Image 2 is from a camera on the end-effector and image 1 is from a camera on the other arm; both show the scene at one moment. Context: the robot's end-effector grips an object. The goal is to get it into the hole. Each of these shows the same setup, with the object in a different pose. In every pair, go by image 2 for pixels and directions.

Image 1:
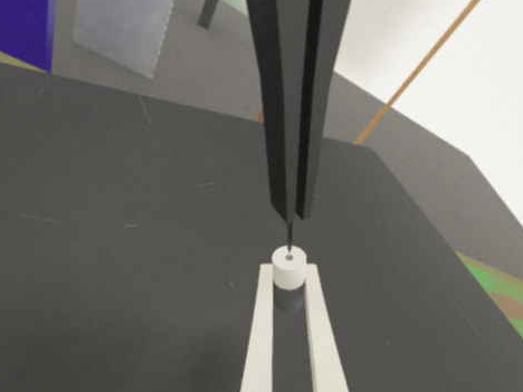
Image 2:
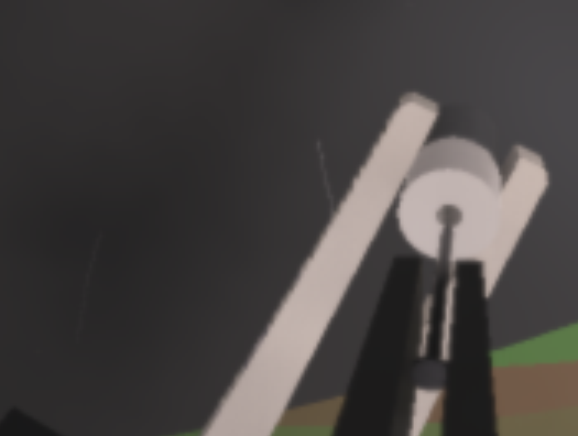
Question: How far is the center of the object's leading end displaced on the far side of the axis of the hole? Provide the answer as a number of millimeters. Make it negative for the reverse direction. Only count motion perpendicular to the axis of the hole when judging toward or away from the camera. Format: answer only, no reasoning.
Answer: 0.0

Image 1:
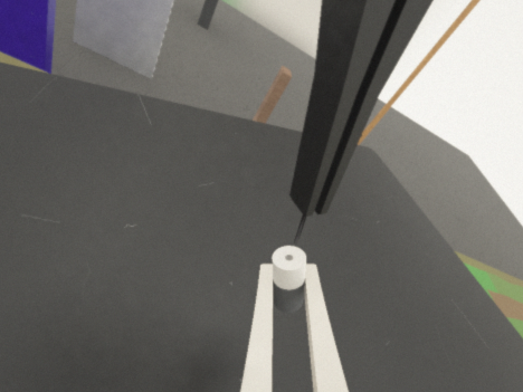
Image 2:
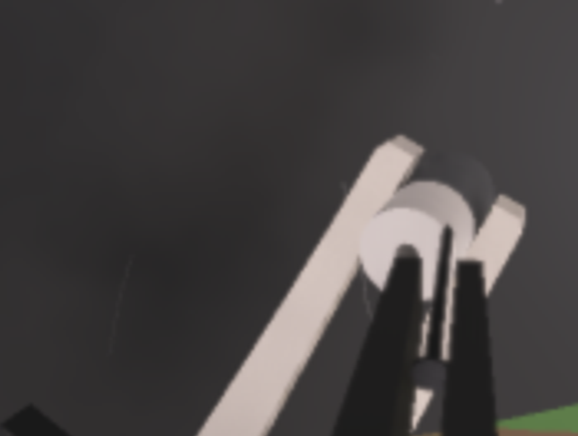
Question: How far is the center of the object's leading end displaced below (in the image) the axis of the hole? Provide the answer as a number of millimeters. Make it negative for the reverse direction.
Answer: -5.8

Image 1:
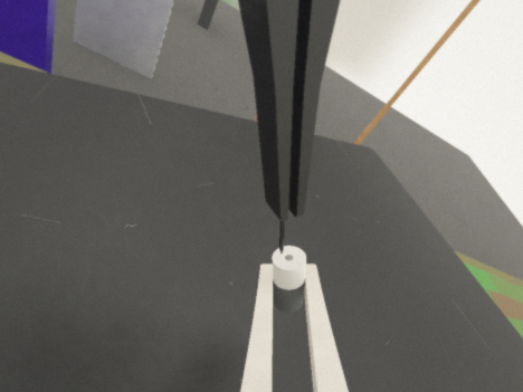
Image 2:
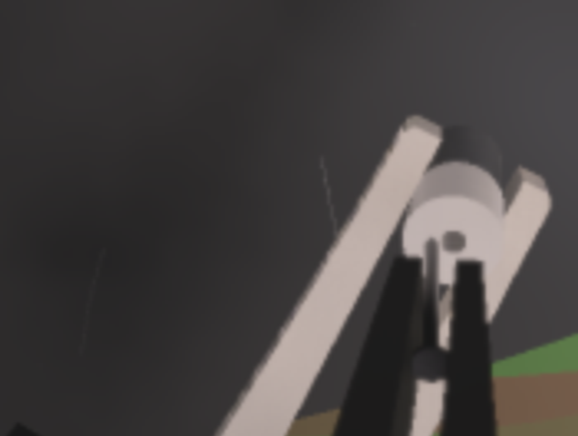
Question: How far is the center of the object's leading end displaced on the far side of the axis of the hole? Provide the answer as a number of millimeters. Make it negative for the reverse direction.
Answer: -1.3

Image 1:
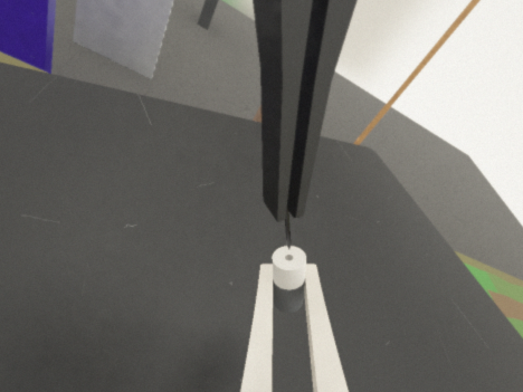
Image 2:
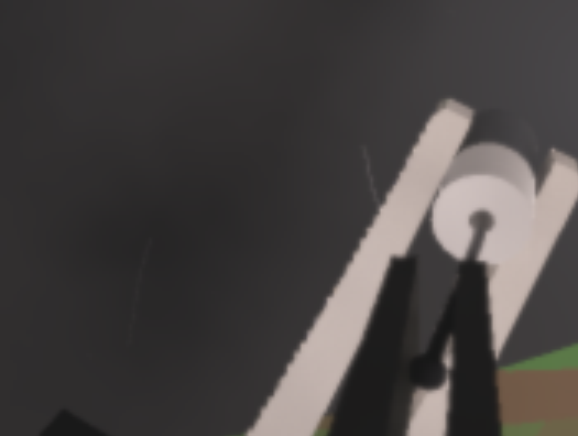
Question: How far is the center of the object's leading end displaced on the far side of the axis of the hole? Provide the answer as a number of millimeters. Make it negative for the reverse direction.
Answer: -1.1

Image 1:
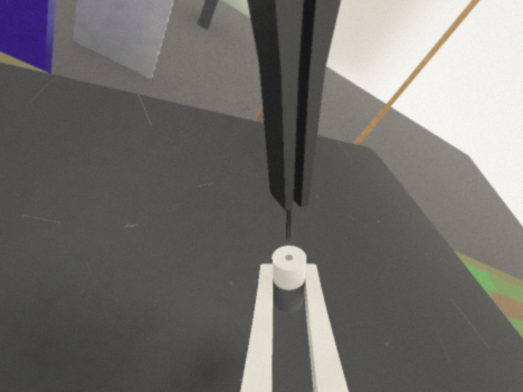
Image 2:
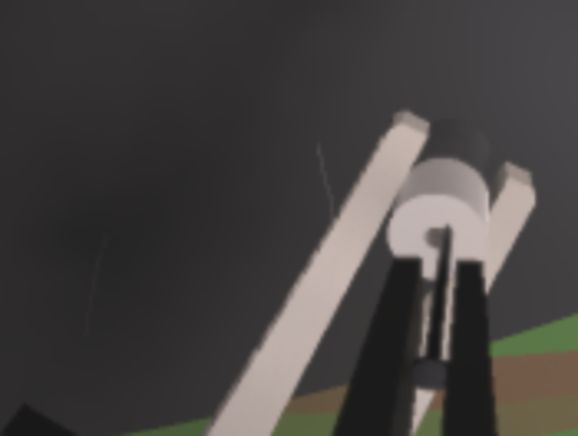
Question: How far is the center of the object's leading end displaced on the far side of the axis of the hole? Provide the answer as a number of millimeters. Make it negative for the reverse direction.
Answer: -5.2

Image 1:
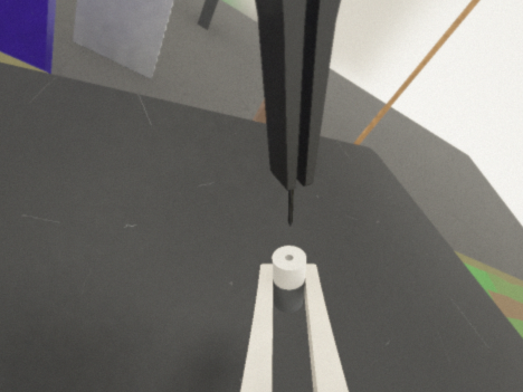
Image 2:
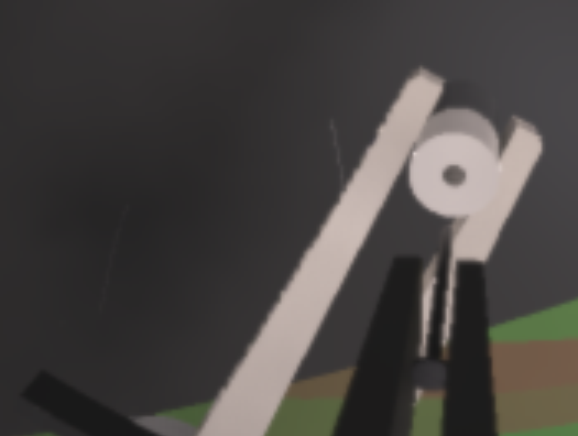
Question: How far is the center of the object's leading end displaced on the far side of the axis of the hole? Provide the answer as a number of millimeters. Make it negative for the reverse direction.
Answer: -0.1
